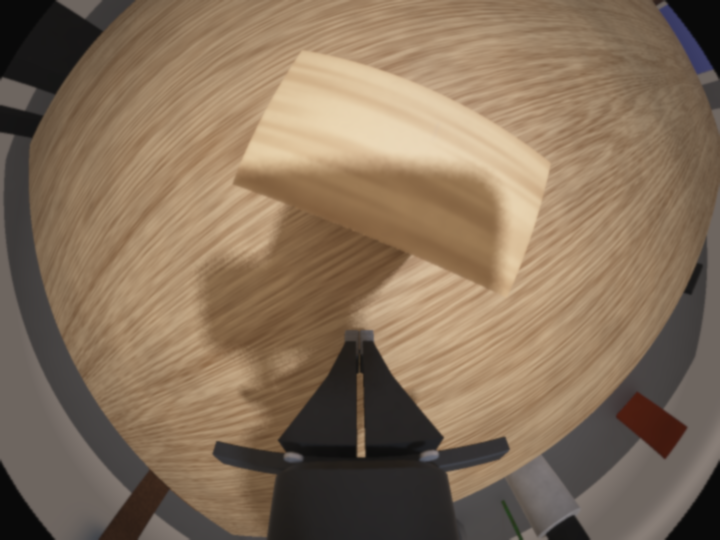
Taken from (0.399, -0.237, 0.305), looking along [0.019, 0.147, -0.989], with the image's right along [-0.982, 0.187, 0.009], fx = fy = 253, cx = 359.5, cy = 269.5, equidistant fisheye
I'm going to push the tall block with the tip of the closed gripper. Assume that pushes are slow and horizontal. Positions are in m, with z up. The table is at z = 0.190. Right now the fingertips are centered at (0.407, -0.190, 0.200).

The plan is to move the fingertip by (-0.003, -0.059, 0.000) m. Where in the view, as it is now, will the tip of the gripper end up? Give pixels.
(340, 206)

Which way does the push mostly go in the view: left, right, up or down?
up

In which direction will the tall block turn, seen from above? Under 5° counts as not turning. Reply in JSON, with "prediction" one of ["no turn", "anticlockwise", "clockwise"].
{"prediction": "clockwise"}

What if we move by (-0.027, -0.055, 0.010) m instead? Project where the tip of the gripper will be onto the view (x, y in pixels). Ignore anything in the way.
(401, 202)

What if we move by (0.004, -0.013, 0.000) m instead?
(345, 314)

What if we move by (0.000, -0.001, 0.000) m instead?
(358, 337)

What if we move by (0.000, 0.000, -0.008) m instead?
(359, 332)

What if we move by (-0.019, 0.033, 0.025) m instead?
(419, 423)

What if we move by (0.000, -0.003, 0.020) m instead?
(358, 354)
